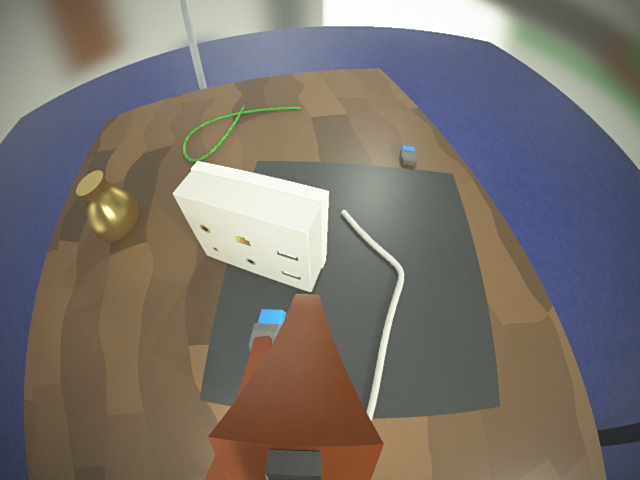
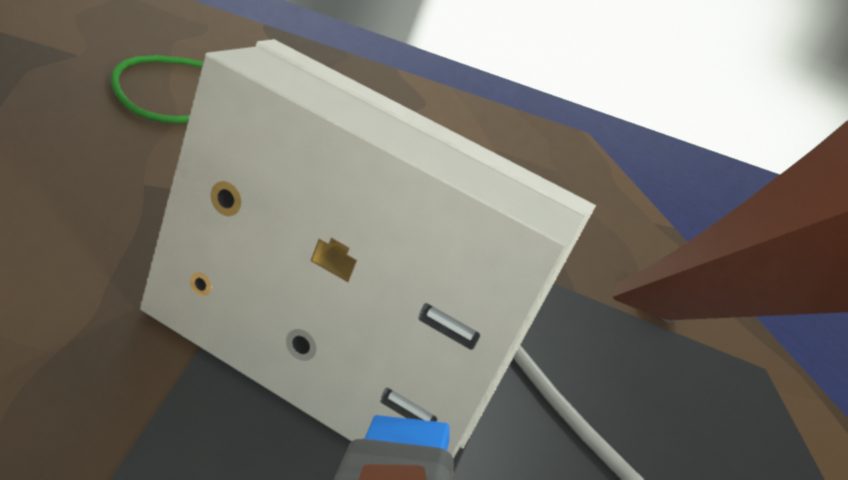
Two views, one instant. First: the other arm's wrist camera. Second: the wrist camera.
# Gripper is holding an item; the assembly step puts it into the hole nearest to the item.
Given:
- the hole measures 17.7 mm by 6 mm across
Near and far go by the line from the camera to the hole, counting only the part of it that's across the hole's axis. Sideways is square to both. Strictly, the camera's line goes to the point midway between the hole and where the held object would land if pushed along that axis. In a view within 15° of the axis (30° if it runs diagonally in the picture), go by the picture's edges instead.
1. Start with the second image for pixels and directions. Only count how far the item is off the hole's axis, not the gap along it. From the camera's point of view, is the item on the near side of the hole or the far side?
The far side.
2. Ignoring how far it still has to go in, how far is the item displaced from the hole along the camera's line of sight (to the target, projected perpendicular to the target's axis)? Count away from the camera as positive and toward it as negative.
+1.4 mm
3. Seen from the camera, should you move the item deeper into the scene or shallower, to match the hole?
Shallower
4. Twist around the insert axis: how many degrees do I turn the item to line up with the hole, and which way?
22°, clockwise
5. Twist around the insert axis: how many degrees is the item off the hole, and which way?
22°, counterclockwise
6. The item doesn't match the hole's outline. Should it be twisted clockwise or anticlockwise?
clockwise
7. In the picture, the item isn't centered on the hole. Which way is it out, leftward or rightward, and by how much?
Rightward, 7.8 mm
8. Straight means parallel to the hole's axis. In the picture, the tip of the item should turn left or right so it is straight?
right
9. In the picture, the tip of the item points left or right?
left
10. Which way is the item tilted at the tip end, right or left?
Left
